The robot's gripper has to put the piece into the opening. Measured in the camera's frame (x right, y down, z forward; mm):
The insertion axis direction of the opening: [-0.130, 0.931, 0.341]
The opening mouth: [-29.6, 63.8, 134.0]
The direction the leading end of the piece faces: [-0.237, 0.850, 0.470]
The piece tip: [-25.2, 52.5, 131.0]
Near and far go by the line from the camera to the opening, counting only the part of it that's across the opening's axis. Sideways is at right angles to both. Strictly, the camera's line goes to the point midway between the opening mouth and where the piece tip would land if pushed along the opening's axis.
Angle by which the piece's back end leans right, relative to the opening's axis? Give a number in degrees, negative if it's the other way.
5
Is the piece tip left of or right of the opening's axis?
right
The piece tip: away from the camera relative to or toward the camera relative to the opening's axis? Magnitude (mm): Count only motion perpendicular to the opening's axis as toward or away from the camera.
0.7 mm away
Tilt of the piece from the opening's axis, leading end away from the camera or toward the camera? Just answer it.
away
